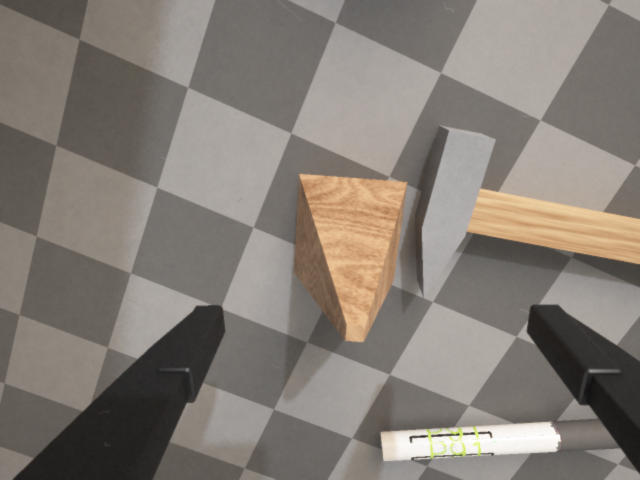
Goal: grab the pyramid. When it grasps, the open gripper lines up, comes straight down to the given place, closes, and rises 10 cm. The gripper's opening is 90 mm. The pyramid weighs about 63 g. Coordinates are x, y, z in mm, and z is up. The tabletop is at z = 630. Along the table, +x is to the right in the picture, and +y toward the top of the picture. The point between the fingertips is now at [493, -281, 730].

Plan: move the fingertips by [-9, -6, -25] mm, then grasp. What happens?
It's held firmly, and lifts cleanly.

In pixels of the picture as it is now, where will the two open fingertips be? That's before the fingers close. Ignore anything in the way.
[218, 298] and [471, 297]

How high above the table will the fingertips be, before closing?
75 mm

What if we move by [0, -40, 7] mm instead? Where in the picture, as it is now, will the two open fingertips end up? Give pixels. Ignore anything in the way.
[228, 440] and [516, 443]

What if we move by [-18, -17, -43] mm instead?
[209, 300] and [432, 299]

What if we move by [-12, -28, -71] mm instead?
[239, 294] and [431, 293]

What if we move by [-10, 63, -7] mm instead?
[175, 99] and [515, 91]
